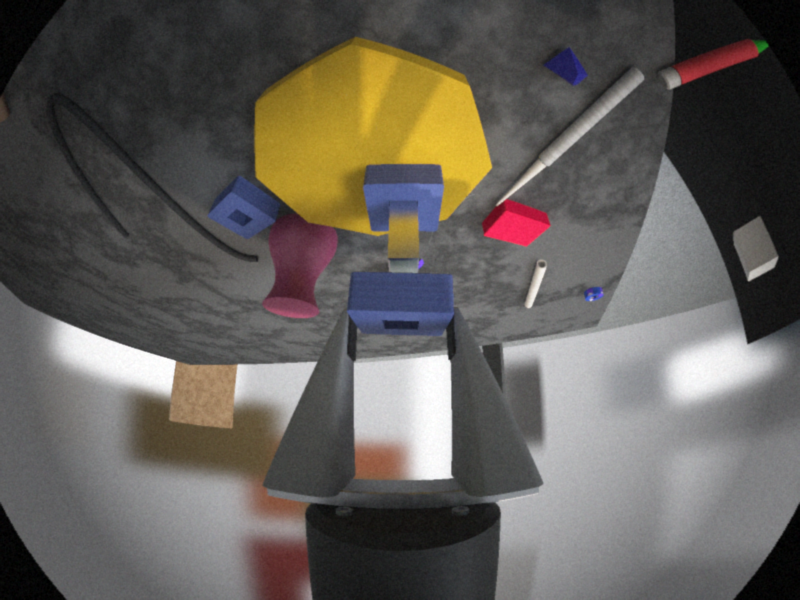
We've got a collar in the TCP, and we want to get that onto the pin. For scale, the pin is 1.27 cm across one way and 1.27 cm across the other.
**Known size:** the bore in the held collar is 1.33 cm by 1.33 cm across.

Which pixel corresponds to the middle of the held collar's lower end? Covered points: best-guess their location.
[402, 291]
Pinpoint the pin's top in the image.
[403, 267]
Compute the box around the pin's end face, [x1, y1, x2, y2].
[389, 260, 417, 273]
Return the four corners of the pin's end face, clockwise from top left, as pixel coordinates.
[389, 260], [417, 260], [416, 273], [391, 273]
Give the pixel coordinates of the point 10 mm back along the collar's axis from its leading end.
[401, 315]
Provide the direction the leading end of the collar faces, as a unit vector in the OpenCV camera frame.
[0.04, -0.94, 0.33]
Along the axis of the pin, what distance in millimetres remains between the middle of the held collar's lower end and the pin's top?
12.0 mm
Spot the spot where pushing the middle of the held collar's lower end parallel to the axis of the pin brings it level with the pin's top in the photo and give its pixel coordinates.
[402, 264]
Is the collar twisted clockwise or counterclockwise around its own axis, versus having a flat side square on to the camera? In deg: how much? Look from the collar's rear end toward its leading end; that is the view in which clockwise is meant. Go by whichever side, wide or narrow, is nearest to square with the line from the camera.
2 degrees counterclockwise
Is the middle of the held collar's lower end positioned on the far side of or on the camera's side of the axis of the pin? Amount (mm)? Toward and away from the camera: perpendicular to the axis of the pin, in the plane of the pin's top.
2.3 mm to the camera's side
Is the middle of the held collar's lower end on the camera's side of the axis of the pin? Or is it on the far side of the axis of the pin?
camera's side
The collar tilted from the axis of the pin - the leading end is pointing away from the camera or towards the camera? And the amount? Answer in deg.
3 degrees towards
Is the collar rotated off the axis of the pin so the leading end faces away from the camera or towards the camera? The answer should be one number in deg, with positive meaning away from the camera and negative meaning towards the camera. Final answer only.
-3
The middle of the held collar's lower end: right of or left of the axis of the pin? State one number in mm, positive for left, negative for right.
0.5
